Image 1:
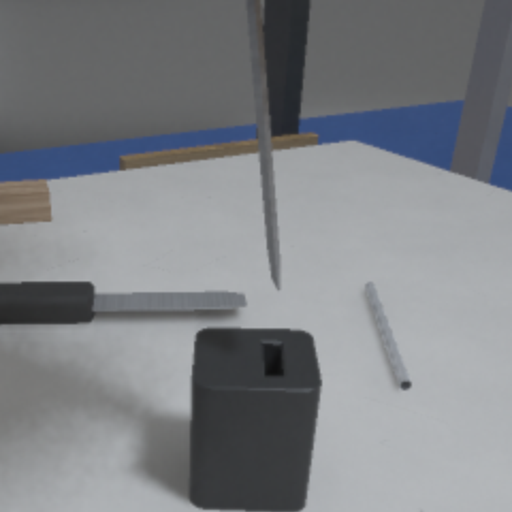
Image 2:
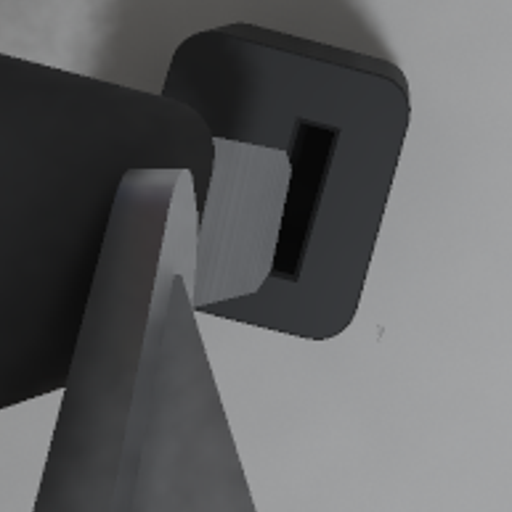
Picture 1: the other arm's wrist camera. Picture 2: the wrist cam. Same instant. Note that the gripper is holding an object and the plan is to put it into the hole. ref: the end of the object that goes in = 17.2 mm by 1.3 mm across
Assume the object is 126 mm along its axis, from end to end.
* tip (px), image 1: [275, 284]
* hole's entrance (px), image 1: [273, 357]
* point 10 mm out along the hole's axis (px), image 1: [276, 325]
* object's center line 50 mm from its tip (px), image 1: [259, 77]
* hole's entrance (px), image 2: [296, 199]
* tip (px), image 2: [278, 219]
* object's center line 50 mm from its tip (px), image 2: [177, 222]
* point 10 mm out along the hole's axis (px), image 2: [291, 209]
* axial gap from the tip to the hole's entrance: 22 mm
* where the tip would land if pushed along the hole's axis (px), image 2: [290, 195]
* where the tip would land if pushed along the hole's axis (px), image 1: [269, 357]
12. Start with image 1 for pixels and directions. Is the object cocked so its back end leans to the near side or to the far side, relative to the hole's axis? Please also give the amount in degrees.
far side, 6°
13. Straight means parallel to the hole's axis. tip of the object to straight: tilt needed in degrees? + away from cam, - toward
+6°
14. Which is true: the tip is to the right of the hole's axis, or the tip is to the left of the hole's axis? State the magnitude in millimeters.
left, 1 mm
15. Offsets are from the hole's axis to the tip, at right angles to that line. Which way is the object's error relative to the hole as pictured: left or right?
Left
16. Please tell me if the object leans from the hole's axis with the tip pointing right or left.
right
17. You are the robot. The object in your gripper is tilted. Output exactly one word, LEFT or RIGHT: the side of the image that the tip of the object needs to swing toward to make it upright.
LEFT
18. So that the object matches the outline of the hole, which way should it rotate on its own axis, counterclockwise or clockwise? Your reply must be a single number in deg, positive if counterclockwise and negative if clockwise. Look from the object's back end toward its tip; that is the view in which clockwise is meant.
-5
